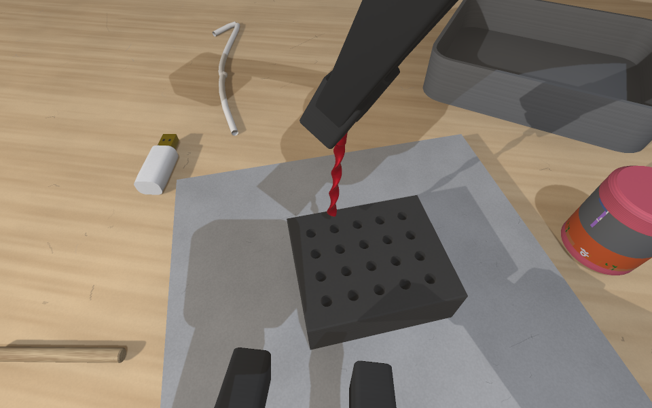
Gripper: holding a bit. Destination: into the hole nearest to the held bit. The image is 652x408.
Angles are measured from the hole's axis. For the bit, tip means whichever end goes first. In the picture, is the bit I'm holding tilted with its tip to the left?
Yes

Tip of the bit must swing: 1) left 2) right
2

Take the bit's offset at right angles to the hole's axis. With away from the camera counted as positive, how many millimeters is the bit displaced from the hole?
1 mm

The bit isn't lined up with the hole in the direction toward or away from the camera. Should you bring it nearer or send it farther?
Nearer

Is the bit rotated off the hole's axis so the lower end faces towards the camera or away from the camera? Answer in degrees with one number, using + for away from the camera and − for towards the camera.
-7.1

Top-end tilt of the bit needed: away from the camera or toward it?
The top end needs tilting 7.1° toward the camera.

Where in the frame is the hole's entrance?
x=334, y=228

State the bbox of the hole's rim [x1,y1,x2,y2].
[329, 224, 339, 233]

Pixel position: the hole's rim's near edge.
x=334, y=233

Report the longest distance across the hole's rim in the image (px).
10

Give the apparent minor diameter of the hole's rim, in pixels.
9

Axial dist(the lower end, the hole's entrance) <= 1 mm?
No

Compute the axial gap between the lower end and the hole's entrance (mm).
8

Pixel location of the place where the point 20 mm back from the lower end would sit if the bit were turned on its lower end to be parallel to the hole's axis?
x=331, y=177

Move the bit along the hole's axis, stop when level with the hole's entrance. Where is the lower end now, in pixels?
x=331, y=226
